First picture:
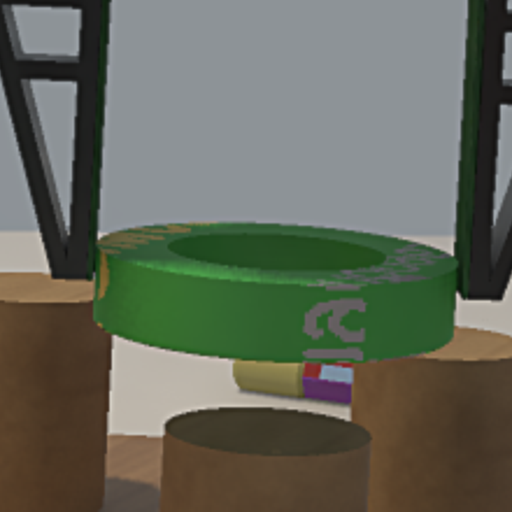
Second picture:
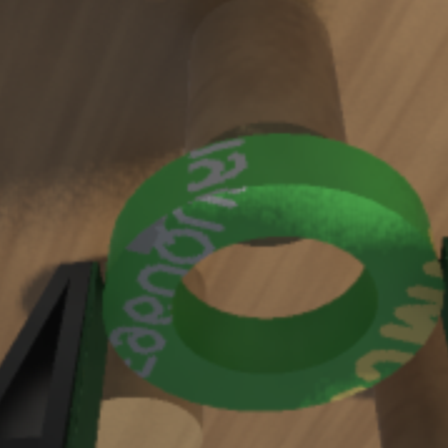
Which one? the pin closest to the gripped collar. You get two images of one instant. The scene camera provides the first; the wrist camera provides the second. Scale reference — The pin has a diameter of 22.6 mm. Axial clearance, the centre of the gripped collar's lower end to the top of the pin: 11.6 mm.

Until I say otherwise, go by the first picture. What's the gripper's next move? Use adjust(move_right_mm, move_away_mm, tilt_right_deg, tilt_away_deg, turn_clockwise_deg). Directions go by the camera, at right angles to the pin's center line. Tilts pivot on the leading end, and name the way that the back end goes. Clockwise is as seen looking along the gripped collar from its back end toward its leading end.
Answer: adjust(0.1, 0.3, 0, 0, 0)
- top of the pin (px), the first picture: [267, 430]
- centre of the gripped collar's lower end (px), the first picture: [273, 326]
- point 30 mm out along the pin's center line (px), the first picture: [284, 156]
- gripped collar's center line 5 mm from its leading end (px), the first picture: [275, 280]
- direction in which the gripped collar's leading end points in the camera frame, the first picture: [-0.06, 1.00, 0.05]
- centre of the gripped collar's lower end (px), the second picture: [272, 253]
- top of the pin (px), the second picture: [268, 187]
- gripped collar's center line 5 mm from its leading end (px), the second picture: [274, 287]
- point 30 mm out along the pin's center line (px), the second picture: [278, 392]
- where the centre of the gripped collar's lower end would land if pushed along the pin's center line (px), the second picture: [268, 185]
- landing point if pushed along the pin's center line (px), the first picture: [267, 431]
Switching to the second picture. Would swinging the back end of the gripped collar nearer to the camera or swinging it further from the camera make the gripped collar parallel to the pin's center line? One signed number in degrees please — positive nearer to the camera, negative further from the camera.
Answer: +0.1
